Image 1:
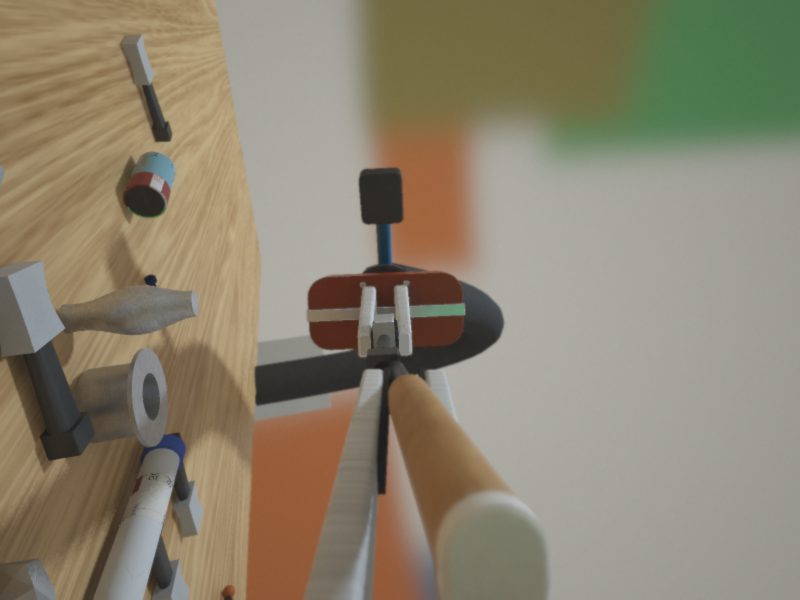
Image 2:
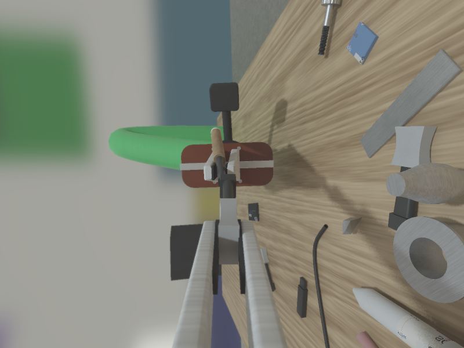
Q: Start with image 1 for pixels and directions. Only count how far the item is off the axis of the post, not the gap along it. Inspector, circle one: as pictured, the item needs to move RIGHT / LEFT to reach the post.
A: Right

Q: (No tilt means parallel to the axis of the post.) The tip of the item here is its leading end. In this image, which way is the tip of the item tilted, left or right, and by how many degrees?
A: Left, 4.2 degrees

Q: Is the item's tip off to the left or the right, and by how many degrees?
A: The left, 4.2°

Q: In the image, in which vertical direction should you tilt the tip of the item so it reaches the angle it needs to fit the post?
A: Up

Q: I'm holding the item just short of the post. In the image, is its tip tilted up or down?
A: Down
